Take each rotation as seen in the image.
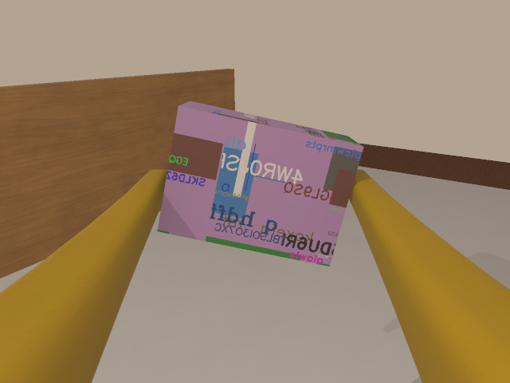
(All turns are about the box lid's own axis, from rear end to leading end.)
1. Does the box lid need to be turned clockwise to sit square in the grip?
no
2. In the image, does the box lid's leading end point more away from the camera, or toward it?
away
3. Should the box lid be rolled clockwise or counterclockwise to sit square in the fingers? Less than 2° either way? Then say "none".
counterclockwise
